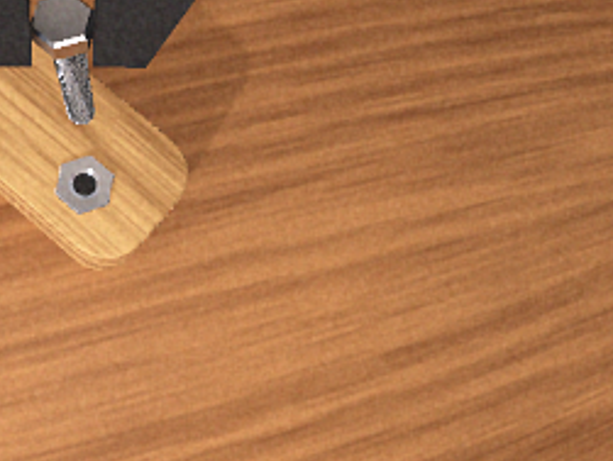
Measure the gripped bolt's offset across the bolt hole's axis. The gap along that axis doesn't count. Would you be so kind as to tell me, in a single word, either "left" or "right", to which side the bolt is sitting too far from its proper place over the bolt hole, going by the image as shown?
left

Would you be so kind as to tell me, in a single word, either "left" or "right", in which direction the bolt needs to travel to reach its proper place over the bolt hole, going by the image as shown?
right

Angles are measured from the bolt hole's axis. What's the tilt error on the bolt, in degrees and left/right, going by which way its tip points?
5.6° right

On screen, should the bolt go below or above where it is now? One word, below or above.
above

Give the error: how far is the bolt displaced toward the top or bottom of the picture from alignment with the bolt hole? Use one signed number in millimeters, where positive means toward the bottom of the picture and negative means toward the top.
+1.8 mm
